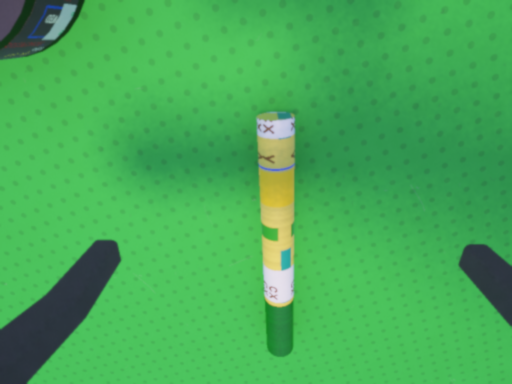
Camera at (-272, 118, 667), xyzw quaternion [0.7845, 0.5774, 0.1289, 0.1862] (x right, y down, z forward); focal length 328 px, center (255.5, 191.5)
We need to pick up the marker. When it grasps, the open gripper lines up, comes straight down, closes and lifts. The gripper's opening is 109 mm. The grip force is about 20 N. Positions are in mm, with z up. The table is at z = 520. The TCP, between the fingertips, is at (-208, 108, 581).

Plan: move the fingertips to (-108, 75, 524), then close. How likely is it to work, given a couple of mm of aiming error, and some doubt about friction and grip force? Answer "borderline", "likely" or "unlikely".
likely
